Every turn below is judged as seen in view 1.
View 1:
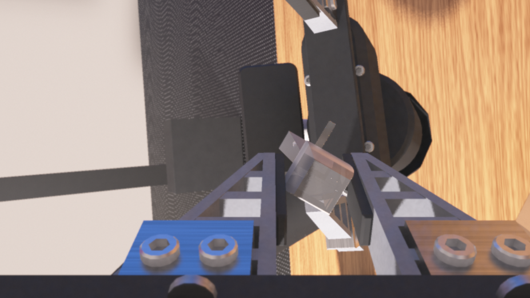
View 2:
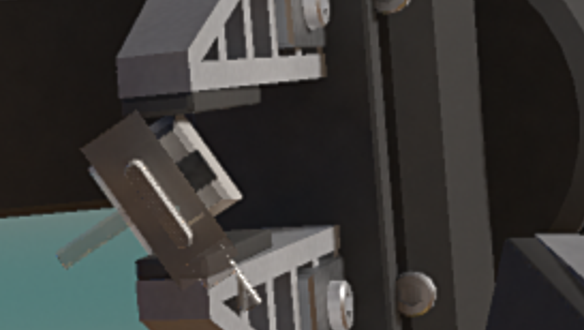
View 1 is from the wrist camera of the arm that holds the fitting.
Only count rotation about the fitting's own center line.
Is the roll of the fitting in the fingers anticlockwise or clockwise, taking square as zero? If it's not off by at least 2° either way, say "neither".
Clockwise

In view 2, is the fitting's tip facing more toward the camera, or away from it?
Toward
